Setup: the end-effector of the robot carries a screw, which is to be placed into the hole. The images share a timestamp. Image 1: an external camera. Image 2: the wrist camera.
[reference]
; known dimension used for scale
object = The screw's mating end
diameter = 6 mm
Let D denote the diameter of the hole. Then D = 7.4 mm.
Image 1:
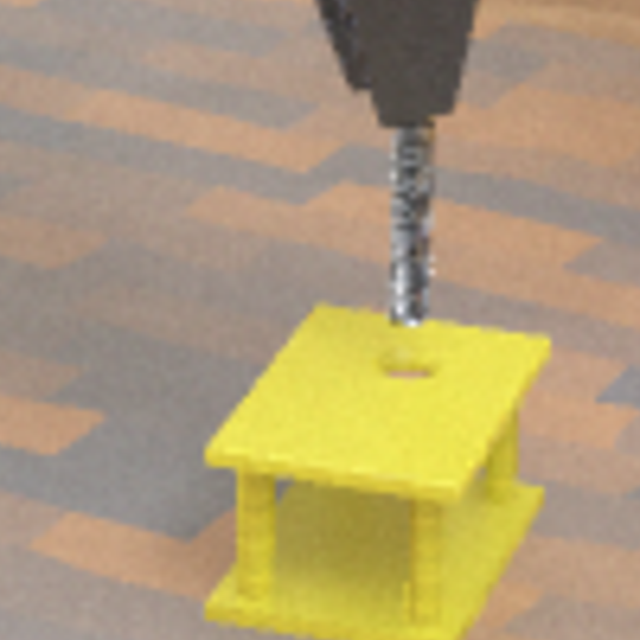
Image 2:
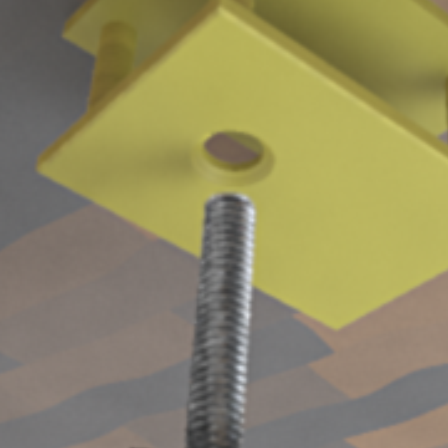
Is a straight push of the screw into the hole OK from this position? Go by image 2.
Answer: Yes. It's lined up and straight, so guide it straight in.
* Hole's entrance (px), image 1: [407, 364]
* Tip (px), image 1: [408, 319]
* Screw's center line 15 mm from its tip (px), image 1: [411, 219]
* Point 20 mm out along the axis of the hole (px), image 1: [411, 231]
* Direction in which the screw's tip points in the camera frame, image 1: [-0.03, 0.82, 0.57]
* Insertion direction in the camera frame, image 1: [-0.04, 0.83, 0.56]
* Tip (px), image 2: [230, 206]
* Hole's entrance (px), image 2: [232, 159]
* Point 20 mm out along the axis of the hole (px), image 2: [221, 299]
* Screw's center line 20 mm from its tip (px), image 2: [219, 355]
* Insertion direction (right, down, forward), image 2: [0.07, -0.80, 0.59]
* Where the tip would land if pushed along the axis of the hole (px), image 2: [233, 160]
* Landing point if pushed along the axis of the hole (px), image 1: [407, 364]
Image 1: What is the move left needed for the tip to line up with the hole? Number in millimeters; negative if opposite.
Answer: -0.1
